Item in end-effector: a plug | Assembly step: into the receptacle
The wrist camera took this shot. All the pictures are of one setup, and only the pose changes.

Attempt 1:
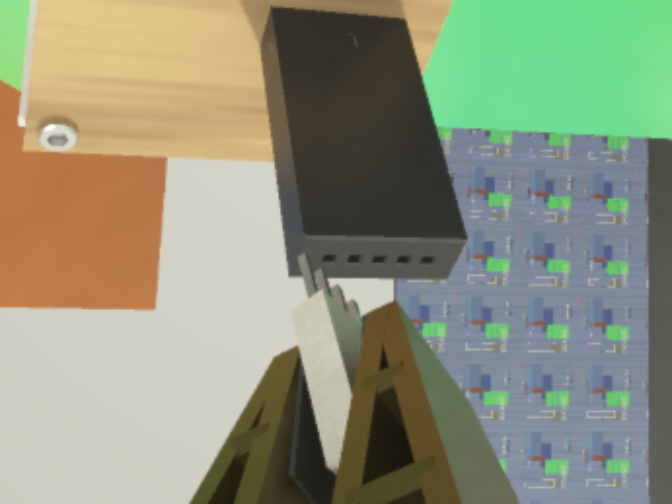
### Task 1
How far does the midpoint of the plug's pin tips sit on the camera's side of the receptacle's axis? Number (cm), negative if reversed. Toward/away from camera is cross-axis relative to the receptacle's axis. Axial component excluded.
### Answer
0.8
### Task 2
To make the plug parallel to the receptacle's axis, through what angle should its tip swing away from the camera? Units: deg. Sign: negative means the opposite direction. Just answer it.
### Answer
-13
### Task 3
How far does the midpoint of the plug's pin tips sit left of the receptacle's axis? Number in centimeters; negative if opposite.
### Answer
0.6
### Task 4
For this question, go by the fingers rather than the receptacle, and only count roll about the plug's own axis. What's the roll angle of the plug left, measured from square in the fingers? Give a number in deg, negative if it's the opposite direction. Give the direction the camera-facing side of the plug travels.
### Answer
3

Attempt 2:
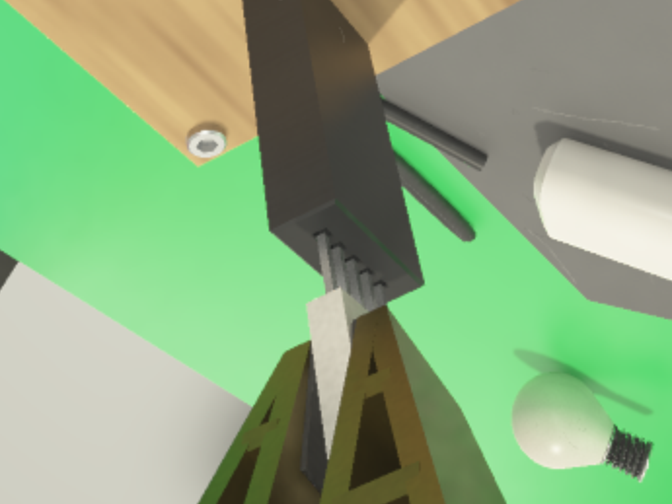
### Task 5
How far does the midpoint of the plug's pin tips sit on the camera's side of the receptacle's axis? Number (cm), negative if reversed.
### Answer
0.0
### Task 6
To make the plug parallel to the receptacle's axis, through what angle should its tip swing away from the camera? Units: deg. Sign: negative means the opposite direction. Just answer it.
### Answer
0
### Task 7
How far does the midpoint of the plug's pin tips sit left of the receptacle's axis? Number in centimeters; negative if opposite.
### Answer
0.0
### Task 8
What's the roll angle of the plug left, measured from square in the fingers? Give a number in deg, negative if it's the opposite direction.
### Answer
0

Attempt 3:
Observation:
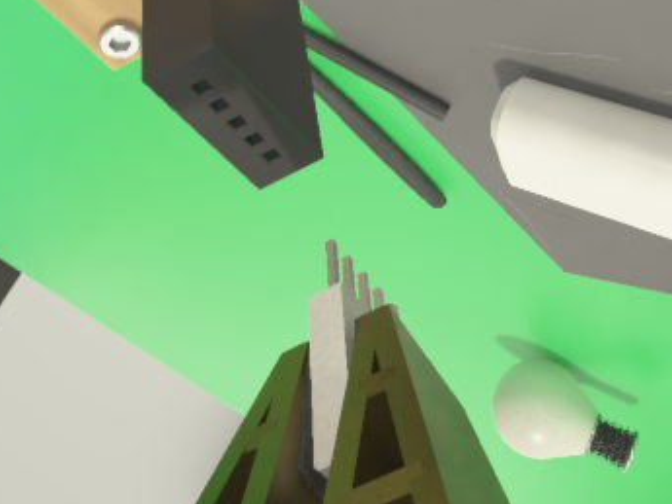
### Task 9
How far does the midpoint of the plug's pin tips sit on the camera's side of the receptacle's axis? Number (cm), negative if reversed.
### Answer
-2.4
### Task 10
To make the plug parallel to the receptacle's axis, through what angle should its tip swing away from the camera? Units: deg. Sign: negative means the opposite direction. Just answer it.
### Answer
-8
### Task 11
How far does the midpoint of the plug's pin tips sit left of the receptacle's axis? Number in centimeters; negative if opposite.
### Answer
-1.2
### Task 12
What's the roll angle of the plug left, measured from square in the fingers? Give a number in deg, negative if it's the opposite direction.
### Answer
3

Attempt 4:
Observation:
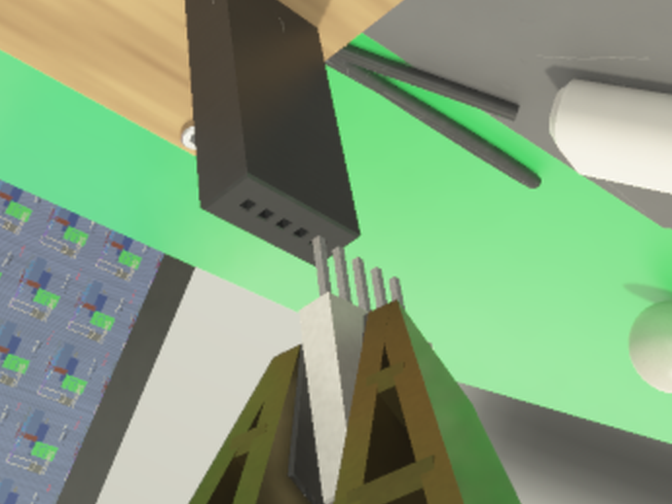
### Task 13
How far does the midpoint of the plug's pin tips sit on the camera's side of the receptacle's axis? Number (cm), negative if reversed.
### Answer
1.2
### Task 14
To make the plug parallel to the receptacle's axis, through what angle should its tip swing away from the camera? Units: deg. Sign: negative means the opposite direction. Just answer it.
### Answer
1
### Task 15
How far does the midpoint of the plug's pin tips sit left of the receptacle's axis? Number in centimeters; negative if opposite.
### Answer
-0.9
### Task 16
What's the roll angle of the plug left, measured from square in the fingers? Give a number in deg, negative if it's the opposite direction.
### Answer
12

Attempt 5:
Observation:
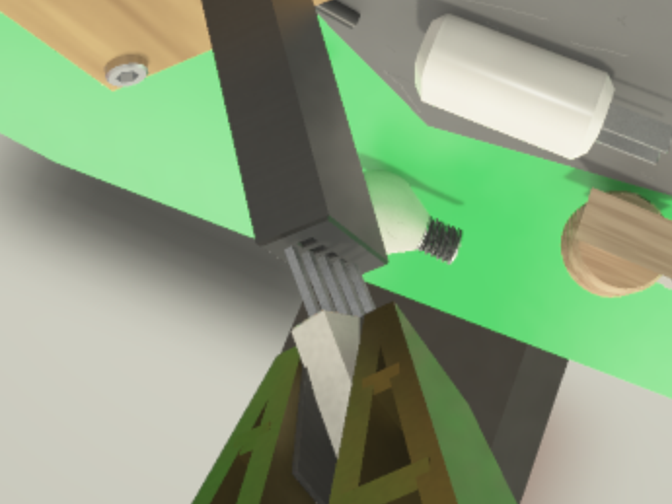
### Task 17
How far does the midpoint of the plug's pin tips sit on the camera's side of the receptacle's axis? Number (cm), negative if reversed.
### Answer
0.2
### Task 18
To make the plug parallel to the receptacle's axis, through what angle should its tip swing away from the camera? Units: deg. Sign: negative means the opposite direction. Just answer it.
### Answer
-3
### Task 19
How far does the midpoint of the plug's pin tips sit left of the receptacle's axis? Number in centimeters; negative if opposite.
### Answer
0.1
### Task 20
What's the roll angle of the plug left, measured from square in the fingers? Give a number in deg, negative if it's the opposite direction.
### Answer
6

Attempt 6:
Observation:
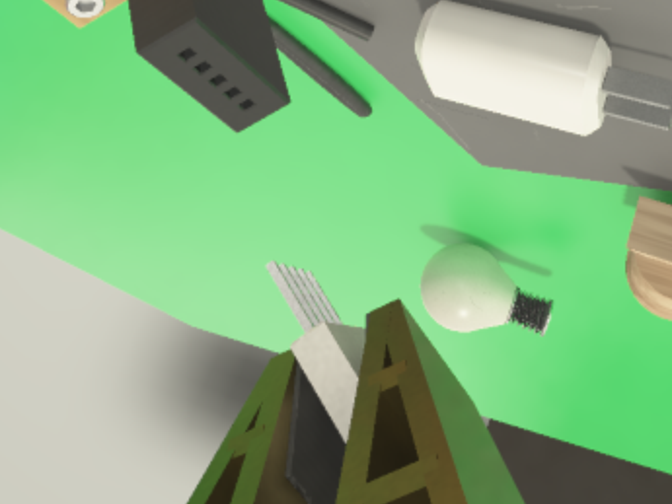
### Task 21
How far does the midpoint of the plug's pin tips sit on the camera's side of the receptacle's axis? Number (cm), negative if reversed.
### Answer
-0.4
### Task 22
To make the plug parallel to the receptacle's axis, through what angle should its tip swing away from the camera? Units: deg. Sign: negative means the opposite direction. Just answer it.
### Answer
15
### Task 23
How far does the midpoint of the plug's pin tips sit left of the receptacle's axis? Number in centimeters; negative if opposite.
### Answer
-0.3
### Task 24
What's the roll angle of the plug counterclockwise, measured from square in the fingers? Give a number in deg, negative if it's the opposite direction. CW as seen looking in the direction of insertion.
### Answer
-8

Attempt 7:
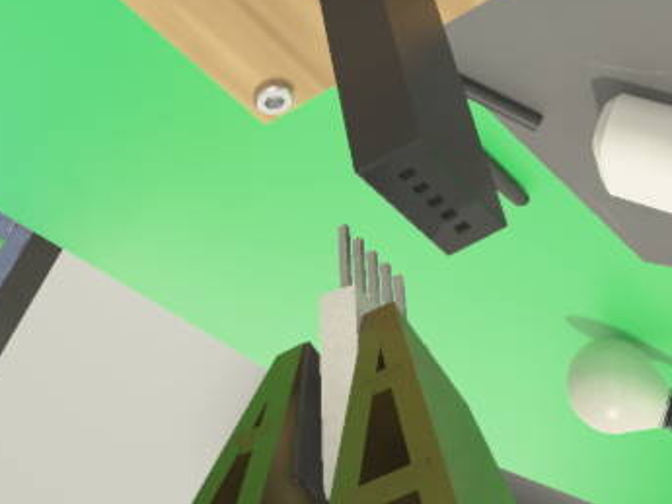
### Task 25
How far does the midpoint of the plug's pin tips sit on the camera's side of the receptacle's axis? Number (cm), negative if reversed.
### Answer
-0.3
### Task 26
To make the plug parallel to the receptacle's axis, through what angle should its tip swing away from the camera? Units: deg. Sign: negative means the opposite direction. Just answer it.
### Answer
3
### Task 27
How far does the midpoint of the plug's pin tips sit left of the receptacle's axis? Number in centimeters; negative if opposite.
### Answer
0.9
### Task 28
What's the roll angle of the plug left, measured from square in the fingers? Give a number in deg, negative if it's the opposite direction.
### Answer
0

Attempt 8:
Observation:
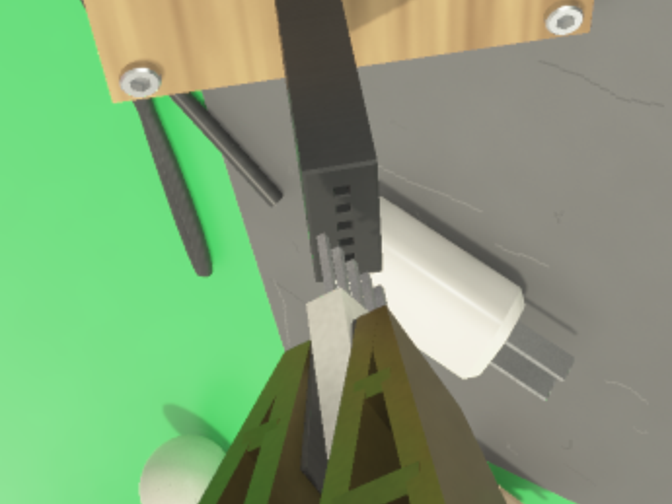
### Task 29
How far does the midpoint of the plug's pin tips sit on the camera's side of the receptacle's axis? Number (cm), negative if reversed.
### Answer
0.0
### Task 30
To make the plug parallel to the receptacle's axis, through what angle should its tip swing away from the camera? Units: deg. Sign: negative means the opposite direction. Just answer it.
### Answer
0
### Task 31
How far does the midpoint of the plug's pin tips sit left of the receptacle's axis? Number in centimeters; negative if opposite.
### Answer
0.0
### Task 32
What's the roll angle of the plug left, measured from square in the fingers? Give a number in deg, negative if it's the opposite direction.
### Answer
0
